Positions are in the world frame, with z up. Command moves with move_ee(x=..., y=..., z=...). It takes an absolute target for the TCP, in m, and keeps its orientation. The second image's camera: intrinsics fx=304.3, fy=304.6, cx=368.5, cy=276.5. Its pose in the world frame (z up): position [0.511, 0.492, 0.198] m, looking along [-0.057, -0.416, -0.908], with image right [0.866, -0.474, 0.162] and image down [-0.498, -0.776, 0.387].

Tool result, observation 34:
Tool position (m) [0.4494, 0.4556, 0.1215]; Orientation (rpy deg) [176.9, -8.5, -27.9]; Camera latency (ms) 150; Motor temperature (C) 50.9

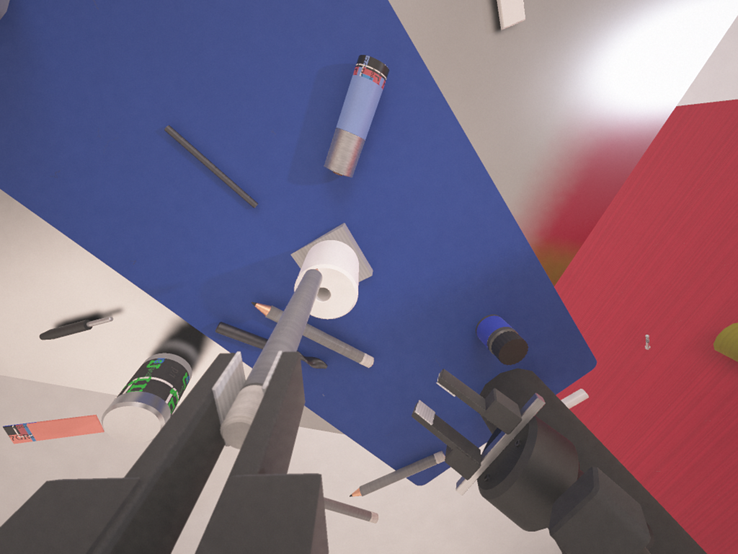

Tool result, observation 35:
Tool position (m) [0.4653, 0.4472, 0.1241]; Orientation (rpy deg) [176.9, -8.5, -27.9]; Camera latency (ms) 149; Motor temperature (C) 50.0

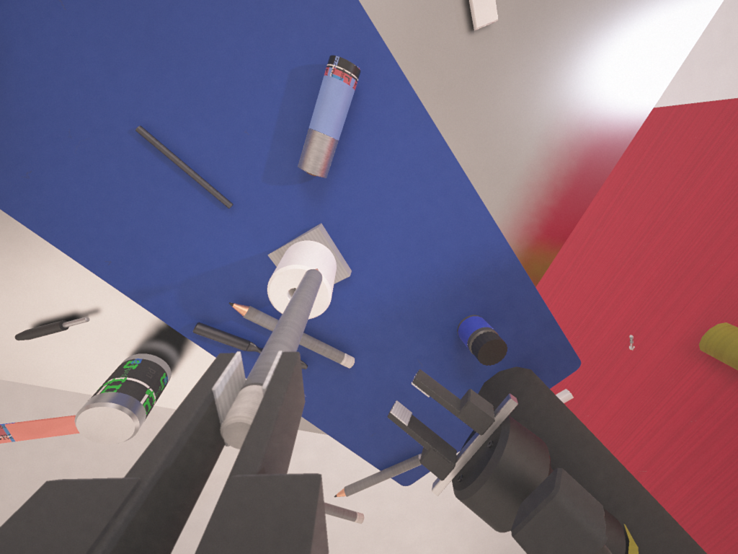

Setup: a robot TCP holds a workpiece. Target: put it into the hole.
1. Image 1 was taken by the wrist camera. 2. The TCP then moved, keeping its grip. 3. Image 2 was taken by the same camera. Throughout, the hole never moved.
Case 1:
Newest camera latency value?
149 ms

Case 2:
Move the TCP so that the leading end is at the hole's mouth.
move_ee(x=0.4400, y=0.4342, z=0.1103)
